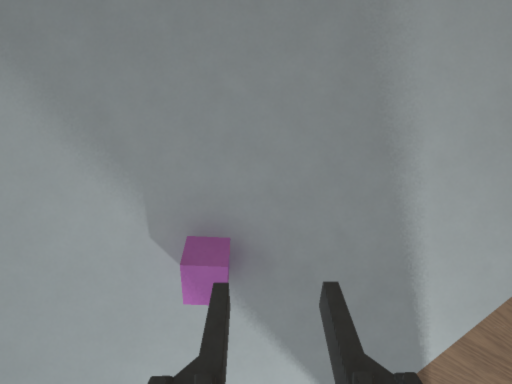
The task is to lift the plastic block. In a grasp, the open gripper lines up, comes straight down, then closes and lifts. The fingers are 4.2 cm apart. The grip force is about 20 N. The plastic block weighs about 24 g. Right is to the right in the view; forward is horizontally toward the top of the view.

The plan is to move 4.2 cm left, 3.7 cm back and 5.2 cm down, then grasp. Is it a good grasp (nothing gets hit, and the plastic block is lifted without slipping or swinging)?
Yes.

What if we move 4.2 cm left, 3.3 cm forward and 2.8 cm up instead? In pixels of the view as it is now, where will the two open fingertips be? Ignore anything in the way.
(92, 302) and (221, 301)

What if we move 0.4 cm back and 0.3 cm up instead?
(229, 306) and (321, 305)
